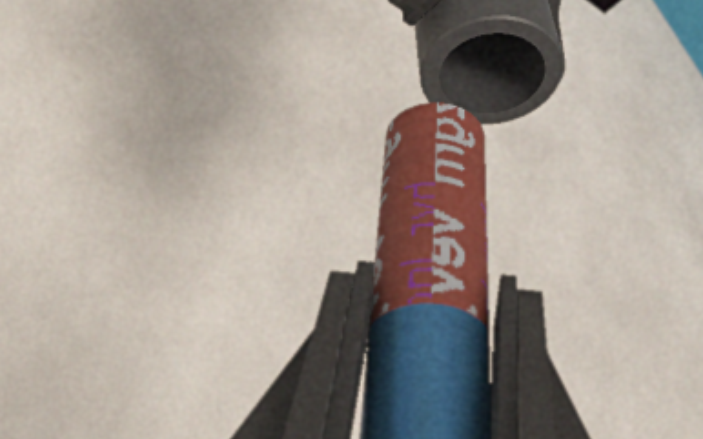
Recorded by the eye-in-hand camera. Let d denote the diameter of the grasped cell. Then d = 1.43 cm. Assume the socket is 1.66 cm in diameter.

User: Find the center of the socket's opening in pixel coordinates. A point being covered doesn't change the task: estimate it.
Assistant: [492, 74]
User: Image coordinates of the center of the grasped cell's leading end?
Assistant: [435, 137]
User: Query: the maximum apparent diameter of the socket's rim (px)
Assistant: 107
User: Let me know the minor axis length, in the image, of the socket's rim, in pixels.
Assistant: 79
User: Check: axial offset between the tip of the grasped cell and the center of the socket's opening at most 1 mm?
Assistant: no
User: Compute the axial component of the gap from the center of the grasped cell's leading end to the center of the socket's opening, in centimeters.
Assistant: 1.34
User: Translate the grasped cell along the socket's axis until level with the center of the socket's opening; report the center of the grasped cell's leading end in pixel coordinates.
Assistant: [428, 75]
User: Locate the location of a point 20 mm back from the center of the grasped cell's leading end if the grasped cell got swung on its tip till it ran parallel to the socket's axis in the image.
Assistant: [448, 249]
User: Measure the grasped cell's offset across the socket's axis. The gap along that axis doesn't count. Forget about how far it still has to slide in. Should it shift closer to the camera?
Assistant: No
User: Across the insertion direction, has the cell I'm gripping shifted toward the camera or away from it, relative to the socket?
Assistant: It has shifted toward the camera.
